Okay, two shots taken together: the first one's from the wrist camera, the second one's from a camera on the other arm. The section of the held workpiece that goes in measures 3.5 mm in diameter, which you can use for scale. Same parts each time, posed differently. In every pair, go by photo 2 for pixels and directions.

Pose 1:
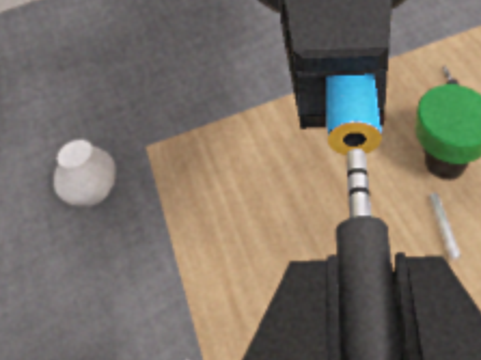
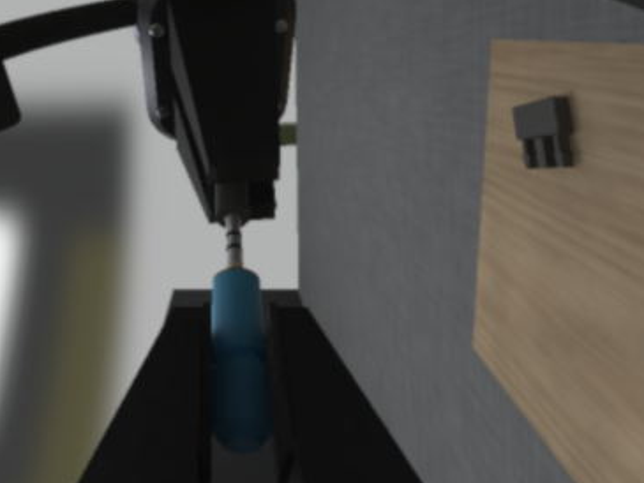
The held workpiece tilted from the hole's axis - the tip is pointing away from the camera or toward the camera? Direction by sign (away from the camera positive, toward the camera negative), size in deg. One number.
-1

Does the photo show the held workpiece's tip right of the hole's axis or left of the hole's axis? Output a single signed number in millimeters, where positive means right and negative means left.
0

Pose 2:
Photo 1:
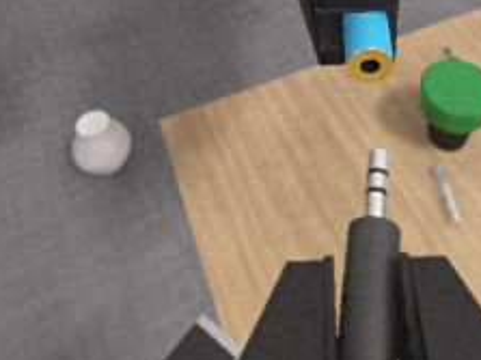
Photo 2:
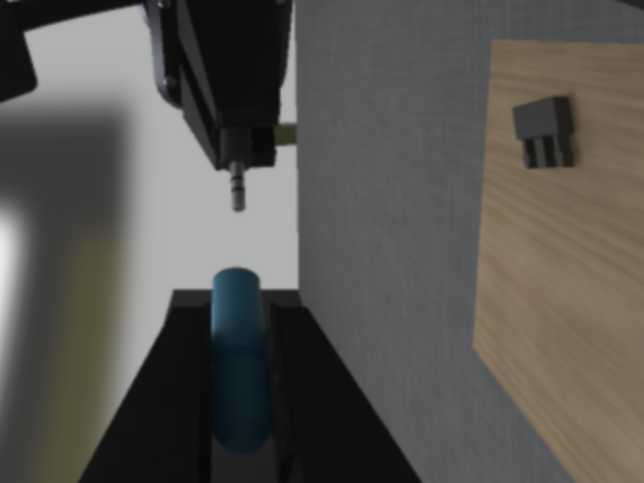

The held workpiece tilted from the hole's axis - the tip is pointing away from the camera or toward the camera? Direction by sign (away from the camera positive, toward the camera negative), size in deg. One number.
+8

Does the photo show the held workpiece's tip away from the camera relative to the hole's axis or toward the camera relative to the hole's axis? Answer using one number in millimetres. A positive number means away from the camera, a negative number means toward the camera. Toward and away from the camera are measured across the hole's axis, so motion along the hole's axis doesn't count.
0

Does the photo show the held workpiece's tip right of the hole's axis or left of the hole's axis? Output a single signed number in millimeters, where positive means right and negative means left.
+1

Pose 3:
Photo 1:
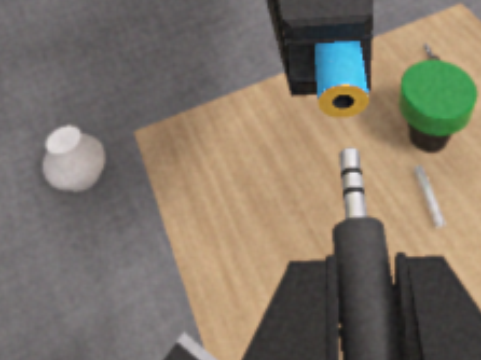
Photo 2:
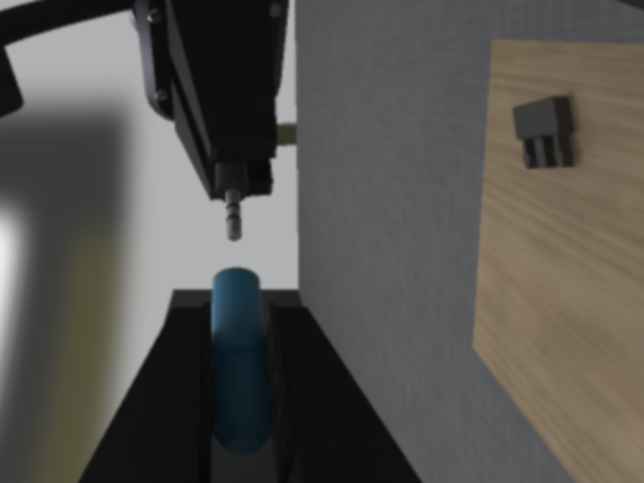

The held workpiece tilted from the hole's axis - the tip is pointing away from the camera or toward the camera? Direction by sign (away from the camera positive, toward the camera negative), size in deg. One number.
0

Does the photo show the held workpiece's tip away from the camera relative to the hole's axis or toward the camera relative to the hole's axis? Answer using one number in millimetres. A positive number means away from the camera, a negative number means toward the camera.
0

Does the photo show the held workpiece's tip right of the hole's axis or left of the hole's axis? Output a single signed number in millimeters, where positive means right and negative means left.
0

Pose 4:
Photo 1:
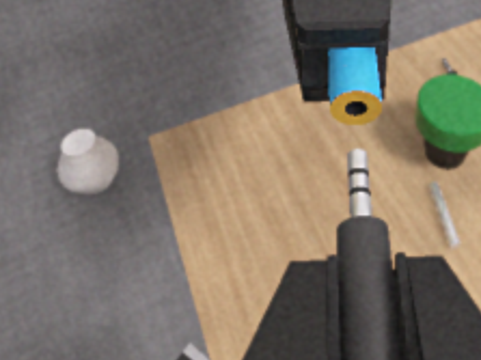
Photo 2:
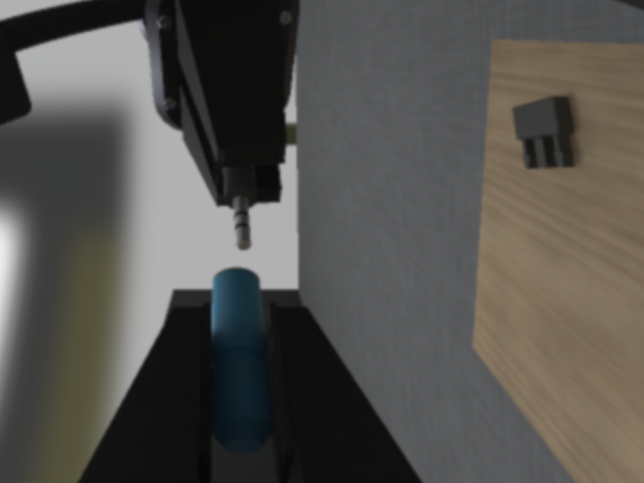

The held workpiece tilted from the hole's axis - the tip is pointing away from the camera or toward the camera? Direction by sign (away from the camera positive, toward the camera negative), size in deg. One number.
0

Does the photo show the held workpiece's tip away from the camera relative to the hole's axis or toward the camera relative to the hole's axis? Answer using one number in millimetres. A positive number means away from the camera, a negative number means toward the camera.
0

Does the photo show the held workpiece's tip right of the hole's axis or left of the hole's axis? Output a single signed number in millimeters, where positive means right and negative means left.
+2

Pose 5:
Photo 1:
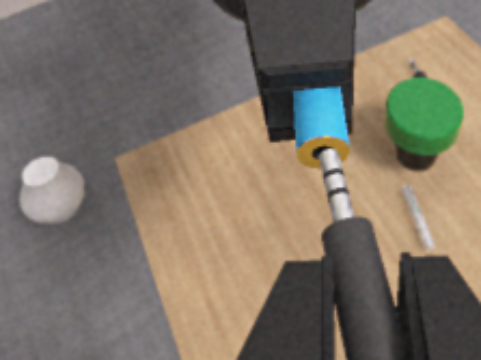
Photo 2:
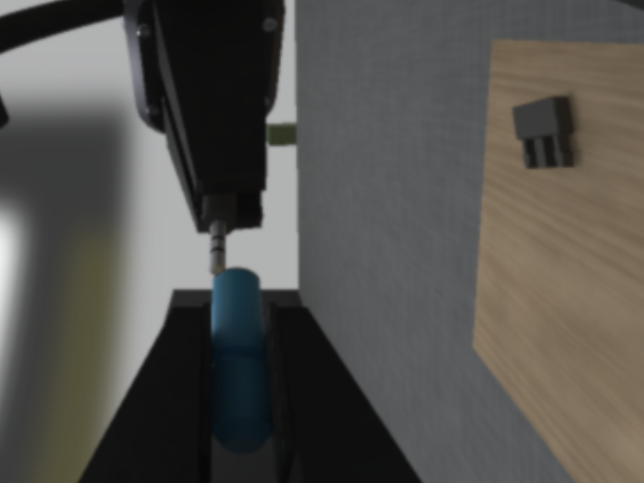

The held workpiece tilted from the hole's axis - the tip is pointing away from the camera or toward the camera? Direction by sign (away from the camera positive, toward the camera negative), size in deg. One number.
-6

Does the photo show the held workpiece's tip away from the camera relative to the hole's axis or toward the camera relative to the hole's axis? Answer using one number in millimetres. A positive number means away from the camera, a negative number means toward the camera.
+1

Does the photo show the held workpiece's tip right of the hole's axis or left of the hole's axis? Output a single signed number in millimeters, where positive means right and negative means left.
-4

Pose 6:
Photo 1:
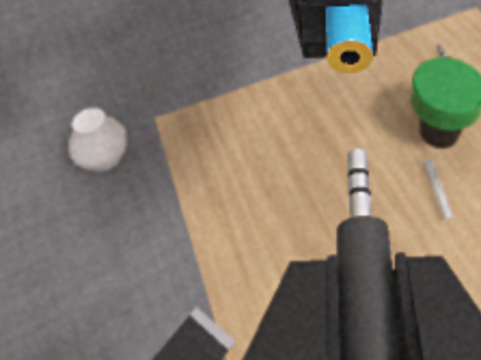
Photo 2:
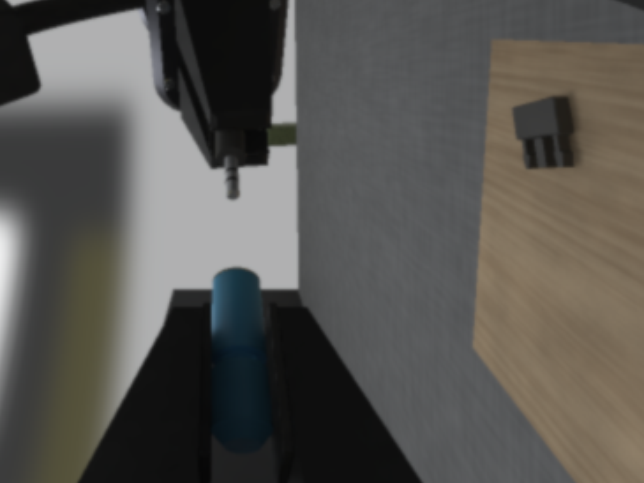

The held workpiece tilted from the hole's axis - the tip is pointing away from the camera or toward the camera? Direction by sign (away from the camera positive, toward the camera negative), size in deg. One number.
0

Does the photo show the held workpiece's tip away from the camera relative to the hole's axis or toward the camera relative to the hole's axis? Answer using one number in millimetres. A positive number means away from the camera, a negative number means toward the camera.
0

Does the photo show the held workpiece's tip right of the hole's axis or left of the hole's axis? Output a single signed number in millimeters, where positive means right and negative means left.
0
